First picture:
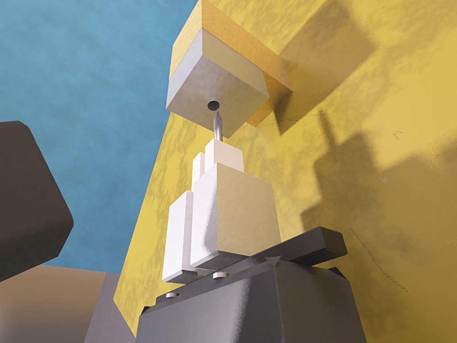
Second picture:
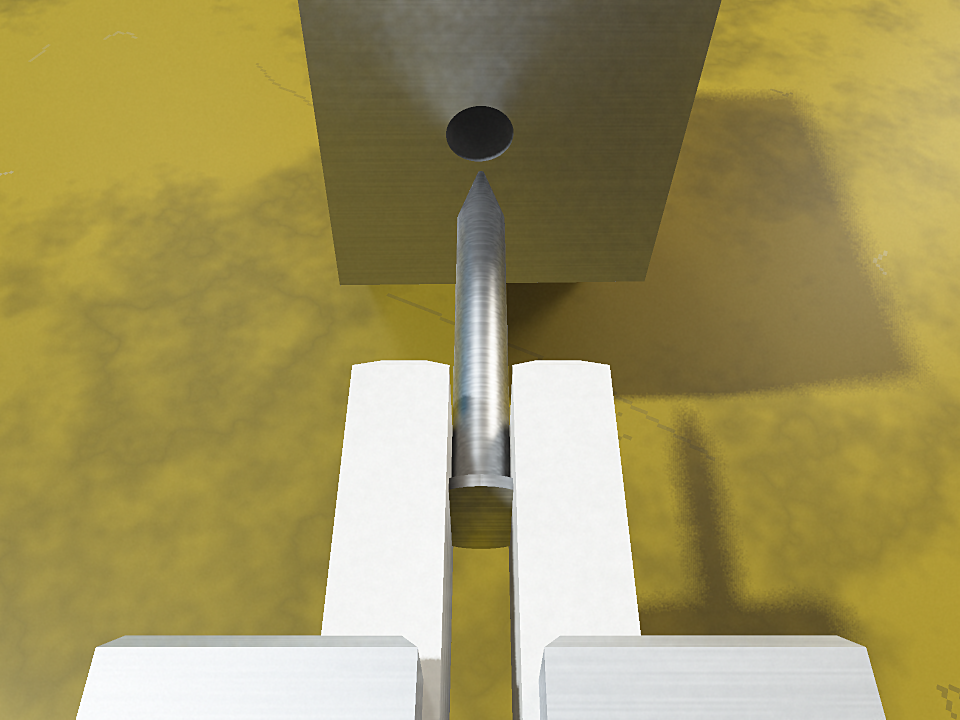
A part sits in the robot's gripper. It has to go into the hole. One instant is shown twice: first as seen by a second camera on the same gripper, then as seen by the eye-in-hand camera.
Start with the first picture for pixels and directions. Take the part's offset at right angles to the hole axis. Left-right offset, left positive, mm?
-2.2 mm
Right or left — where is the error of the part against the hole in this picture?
Right
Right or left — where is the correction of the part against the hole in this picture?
Left
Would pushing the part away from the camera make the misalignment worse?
Yes
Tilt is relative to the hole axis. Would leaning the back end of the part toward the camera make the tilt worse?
No
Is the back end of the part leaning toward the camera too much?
No
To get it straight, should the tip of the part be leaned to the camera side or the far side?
Lean it 2° to the far side.
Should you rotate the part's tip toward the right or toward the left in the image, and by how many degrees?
Toward the left, 2°
